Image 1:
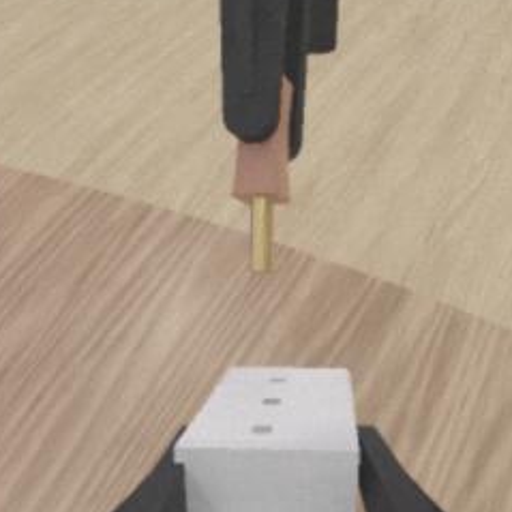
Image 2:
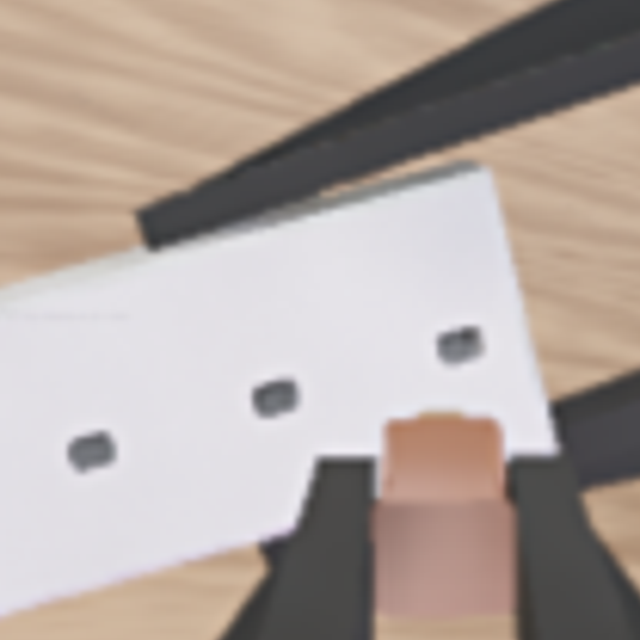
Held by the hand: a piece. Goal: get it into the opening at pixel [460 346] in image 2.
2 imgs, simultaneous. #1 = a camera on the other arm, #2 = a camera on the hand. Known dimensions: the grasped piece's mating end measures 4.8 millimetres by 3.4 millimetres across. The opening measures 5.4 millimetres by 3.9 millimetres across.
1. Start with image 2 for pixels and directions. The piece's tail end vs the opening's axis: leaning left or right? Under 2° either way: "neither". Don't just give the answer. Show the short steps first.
Tip at [441, 425]
30 mm back along its center line: [443, 523]
If it were straight, that would be at [505, 507]
The difference has a component of 61.2 px left
At about 12.62 px/mm, that's 61.2 / 12.62 = 4.8 mm
Its tail end leans asin(4.8 / 30) = 9° that way, so its tip points right
=> Left
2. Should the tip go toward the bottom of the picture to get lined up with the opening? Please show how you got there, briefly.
Tip at [441, 425], opening at [460, 346]
Gap along the axis ≈ 28.6 mm
Pushed straight in, it lands at [398, 369]
Its miss has a component of 21.4 px toward the bottom of the picture
Scale that way ≈ 9.1 px/mm
Offset = 21.4 / 9.1 = 2.4 mm
=> No
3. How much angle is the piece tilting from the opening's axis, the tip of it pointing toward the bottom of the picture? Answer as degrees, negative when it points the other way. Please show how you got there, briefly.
Tip at [441, 425]
30 mm back along its center line: [443, 523]
If it were straight, that would be at [505, 507]
The difference has a component of 14.5 px toward the bottom of the picture
At about 12.37 px/mm, that's 14.5 / 12.37 = 1.2 mm
Its tail end leans asin(1.2 / 30) = 2° that way, so its tip points toward the top of the picture
=> -2
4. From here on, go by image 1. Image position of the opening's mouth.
[261, 429]
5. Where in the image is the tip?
[261, 272]
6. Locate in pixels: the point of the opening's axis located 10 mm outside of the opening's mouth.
[261, 377]
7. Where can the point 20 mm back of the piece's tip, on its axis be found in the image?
[262, 170]
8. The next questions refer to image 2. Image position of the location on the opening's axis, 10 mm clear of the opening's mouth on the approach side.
[477, 362]
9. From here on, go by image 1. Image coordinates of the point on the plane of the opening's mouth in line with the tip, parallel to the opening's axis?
[262, 418]
